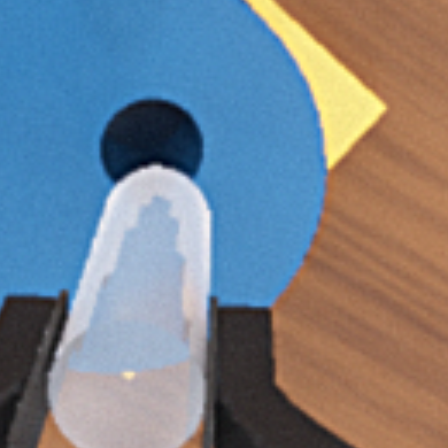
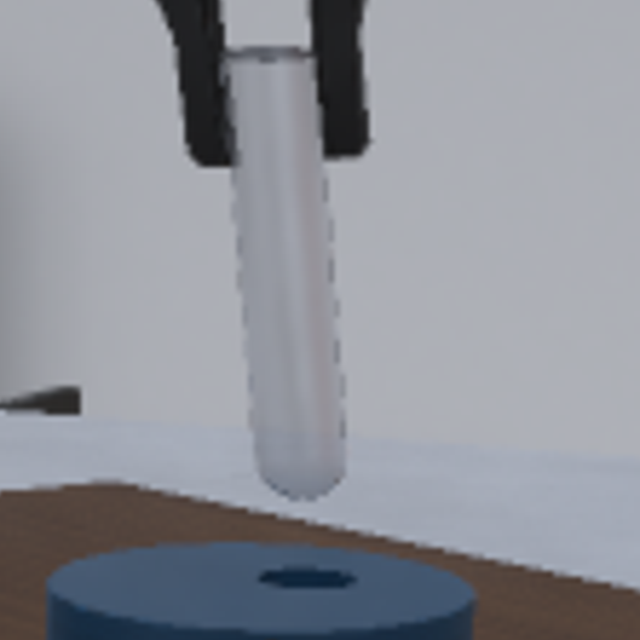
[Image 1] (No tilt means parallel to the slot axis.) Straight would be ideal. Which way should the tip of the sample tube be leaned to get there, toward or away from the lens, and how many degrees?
Toward the lens, 5°

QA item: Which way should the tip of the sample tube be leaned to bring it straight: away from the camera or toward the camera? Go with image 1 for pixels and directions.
The tip should be leaned 5° toward the camera.

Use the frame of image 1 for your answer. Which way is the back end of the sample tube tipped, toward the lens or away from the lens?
Toward the lens

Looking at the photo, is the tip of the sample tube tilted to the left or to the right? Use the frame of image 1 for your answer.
To the right.

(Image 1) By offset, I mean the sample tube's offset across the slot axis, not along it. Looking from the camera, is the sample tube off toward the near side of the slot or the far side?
Far side

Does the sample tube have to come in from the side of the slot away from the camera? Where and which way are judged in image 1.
Yes

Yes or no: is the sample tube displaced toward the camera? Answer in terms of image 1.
No
